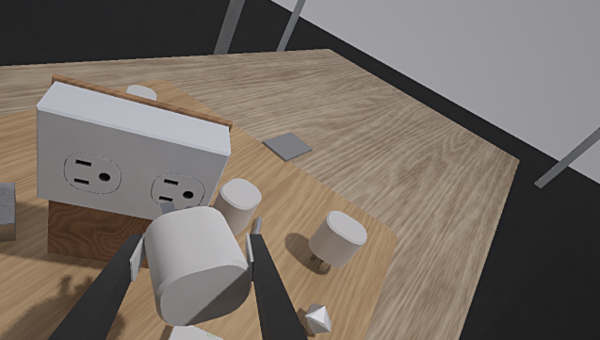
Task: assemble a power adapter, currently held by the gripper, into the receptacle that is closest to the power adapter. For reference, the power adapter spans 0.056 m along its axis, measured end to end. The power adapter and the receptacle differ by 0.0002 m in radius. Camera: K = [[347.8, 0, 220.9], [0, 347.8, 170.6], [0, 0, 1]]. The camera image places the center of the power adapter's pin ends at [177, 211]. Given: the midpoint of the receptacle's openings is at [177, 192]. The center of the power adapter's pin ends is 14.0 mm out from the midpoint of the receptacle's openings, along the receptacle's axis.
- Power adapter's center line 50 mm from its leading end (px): [202, 285]
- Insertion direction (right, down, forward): [-0.03, -0.63, 0.78]
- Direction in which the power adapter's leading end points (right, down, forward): [-0.30, -0.49, 0.82]
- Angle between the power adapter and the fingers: 24 deg
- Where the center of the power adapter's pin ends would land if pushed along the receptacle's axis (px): [179, 192]
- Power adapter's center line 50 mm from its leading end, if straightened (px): [169, 301]
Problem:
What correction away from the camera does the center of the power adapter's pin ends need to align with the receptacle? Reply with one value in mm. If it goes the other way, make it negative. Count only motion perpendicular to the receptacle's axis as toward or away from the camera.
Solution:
0
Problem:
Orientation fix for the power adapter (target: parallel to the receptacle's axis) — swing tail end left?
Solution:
Yes
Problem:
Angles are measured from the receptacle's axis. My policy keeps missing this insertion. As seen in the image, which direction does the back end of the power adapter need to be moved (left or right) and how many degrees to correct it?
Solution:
Left, 14 degrees
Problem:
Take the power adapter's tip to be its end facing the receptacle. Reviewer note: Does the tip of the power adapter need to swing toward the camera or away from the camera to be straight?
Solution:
The tip needs to swing 11° toward the camera.
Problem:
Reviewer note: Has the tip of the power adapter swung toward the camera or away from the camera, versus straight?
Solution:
The tip has swung 11° away from the camera.
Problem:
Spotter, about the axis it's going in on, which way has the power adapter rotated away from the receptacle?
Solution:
Counterclockwise
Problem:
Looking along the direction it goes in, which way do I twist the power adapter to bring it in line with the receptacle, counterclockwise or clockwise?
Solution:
Twist it 18° clockwise.
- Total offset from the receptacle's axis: 1 mm
